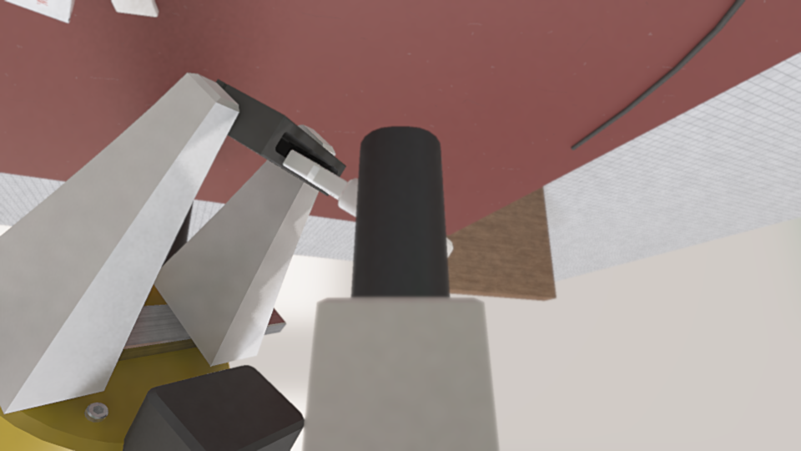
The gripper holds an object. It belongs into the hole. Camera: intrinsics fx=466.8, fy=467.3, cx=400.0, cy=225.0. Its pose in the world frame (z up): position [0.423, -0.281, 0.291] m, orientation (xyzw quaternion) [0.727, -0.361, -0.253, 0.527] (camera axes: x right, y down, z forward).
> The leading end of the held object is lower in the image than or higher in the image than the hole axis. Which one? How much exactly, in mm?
2.4 mm lower
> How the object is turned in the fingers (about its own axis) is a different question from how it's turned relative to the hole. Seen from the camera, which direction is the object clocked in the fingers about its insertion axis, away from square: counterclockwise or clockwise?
counterclockwise
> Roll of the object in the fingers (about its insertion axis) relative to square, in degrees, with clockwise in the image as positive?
-25°
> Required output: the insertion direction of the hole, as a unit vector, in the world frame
[-0.65, 0.50, -0.57]
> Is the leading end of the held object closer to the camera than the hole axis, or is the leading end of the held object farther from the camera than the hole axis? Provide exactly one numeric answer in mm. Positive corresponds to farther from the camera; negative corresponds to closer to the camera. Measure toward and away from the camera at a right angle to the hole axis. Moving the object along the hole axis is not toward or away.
+0.8
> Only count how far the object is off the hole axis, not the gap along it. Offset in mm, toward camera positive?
-0.8 mm
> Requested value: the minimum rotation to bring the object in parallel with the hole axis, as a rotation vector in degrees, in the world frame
[0, 0, 0]
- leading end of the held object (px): (312, 173)
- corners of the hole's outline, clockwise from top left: (286, 129), (339, 170), (329, 187), (273, 150)
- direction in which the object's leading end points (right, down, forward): [-0.80, -0.47, 0.37]
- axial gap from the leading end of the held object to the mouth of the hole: 1.8 mm
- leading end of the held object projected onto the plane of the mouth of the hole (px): (306, 170)
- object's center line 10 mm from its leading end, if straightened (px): (341, 191)
